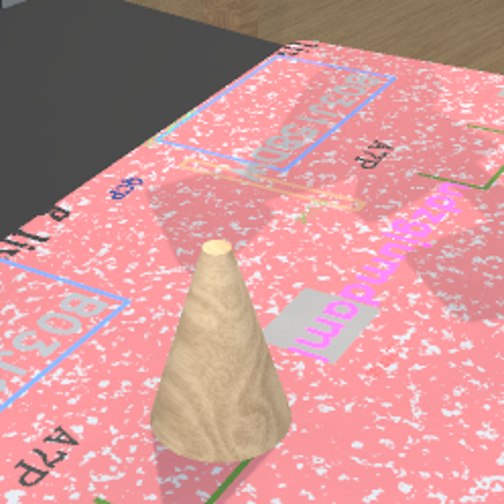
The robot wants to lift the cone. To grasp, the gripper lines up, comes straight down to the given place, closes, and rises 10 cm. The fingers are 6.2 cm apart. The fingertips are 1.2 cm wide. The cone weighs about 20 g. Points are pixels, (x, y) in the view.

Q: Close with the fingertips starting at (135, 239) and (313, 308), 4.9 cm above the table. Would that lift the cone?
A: Yes.
